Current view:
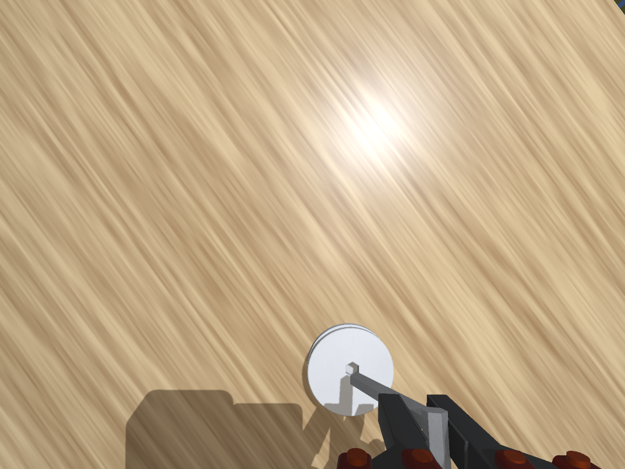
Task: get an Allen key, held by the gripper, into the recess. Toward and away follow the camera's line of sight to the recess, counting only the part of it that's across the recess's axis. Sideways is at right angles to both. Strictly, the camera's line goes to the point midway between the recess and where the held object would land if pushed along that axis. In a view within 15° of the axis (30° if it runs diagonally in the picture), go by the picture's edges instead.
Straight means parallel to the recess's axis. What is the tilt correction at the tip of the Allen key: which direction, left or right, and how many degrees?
Right, 14°

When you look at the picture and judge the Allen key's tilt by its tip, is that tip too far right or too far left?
The tip is too far left.

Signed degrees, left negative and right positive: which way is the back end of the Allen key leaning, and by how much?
+14°

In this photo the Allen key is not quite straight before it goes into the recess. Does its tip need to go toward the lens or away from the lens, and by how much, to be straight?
Toward the lens, 5°
